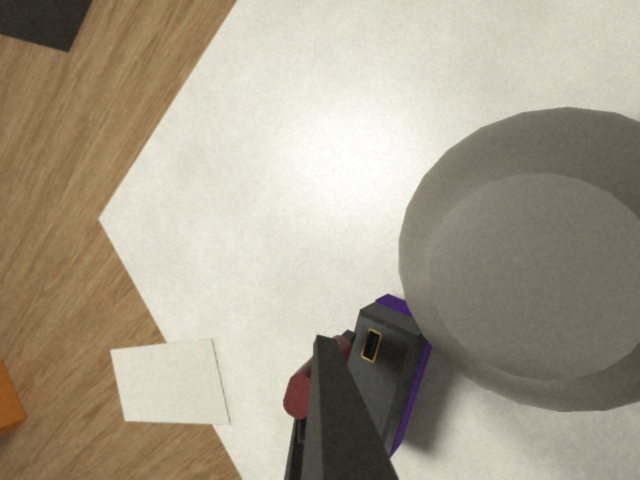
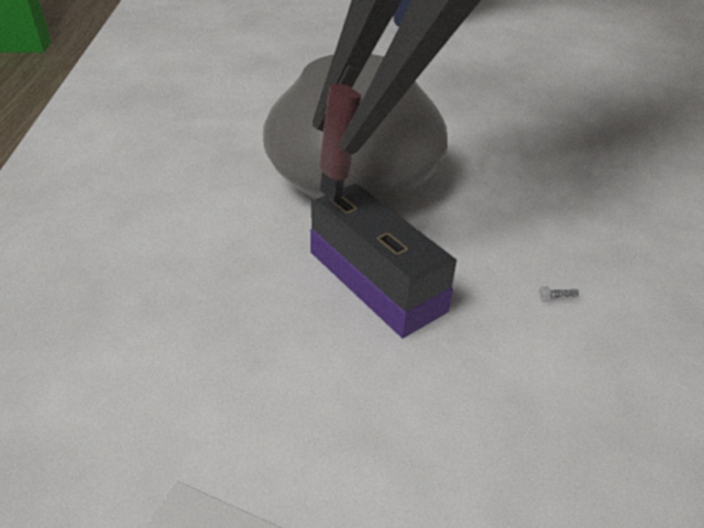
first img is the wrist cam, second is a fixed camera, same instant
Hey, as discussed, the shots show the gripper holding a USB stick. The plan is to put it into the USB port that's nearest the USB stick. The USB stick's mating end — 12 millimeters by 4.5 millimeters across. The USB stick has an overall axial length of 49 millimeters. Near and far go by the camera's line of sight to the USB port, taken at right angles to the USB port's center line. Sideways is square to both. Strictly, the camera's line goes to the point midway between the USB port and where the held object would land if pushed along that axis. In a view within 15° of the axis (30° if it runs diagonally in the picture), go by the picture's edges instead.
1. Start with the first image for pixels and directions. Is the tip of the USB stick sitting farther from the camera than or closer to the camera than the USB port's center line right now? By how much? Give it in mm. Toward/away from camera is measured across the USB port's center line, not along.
4.4 mm farther
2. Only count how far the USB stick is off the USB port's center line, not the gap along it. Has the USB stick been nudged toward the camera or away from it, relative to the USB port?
Away from it
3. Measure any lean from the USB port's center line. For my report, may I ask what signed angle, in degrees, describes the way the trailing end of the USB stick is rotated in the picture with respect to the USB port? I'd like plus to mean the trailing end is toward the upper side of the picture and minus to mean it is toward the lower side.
-7°
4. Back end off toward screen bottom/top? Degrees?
Toward screen bottom, 7°
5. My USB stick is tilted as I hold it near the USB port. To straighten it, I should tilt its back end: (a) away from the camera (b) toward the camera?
a
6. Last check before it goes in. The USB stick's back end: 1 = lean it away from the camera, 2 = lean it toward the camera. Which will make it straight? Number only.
1
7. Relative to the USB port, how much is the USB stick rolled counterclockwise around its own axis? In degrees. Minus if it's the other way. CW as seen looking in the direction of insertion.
-3
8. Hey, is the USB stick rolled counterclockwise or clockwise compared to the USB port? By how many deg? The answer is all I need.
3° clockwise
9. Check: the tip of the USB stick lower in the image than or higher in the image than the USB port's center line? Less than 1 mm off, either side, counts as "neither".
Higher
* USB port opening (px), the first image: (371, 345)
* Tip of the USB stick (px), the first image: (348, 343)
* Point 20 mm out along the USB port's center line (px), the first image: (349, 360)
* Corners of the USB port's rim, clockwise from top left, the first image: (369, 329), (380, 334), (372, 361), (362, 355)
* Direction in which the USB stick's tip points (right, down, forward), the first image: [0.38, -0.13, 0.91]
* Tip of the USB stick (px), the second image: (330, 195)
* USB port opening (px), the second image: (343, 203)
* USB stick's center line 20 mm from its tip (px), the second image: (336, 156)
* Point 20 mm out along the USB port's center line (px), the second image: (343, 167)
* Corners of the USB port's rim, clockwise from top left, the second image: (330, 199), (339, 195), (355, 208), (346, 212)
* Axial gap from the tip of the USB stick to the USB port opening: 7.7 mm
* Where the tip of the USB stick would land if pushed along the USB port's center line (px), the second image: (330, 209)
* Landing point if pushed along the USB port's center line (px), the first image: (356, 338)
